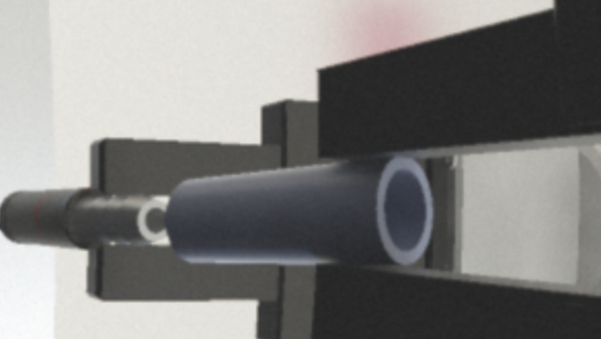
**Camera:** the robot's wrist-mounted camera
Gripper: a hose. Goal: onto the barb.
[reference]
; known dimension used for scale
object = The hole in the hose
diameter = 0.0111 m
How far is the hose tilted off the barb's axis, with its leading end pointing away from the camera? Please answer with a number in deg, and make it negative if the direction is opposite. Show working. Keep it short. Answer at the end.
If it were straight, the hose would be seen about 33° from end-on
It's seen about 41° from end-on
Its back end leans 41 - 33 = 8° away from the camera, so its leading end points towards the camera
Answer: -8
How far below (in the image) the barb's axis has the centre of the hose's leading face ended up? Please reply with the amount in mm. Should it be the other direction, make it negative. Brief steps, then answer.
Leading end at [193, 220], barb at [155, 220]
Gap along the axis ≈ 20.2 mm
Pushed straight on, it lands at [139, 219]
Its miss has a component of 0.5 px up in the image
Scale that way ≈ 5.05 px/mm
Offset = 0.5 / 5.05 = 0.1 mm
Answer: -0.1
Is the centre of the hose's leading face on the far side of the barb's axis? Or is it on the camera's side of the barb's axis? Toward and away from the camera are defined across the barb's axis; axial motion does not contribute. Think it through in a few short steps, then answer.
Leading end at [193, 220], barb at [155, 220]
Gap along the axis ≈ 20.2 mm
Pushed straight on, it lands at [139, 219]
Its miss has a component of 16.1 px towards the camera
Scale that way ≈ 4.22 px/mm
Offset = 16.1 / 4.22 = 3.8 mm
Answer: Camera's side
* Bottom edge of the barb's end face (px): [155, 241]
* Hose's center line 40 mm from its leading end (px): [370, 212]
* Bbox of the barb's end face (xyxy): [138, 199, 172, 241]
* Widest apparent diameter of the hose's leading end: 82 px
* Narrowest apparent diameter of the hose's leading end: 59 px
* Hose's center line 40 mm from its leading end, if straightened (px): [345, 223]
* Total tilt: 8°
